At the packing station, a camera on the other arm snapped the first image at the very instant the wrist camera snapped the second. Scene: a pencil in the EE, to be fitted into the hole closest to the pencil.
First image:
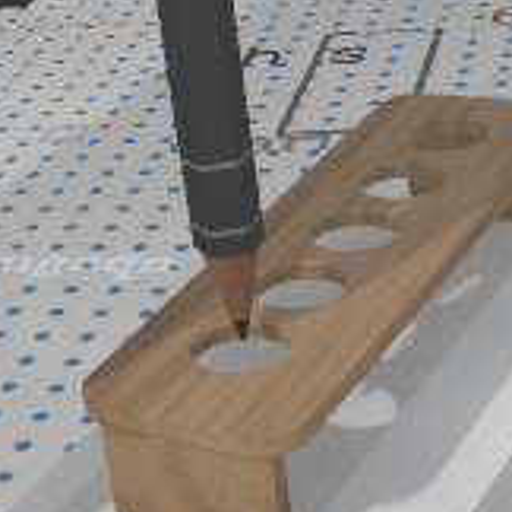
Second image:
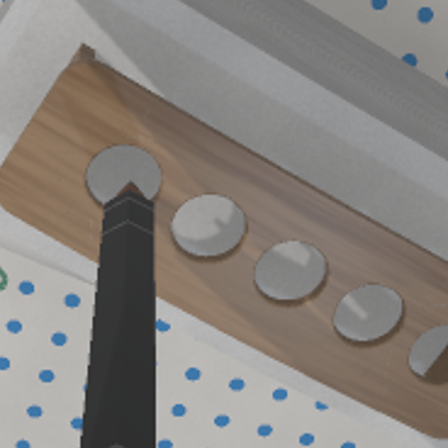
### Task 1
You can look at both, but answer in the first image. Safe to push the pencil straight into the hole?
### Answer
Yes. It's lined up and straight, so push it straight in.
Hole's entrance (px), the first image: [241, 345]
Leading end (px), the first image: [243, 339]
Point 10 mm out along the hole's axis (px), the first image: [231, 280]
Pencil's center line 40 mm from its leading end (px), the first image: [204, 68]
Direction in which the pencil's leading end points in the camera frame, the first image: [0.19, 0.91, 0.36]
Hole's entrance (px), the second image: [123, 181]
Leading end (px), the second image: [131, 183]
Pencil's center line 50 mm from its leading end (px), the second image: [125, 314]
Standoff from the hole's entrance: 0 mm
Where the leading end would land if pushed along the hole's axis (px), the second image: [131, 183]
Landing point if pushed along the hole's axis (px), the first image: [243, 340]

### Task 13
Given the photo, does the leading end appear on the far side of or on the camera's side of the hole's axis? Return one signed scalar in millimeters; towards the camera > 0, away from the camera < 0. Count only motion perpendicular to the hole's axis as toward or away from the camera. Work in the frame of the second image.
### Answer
0

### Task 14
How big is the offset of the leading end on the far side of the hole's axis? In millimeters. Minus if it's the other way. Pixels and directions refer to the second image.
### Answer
0
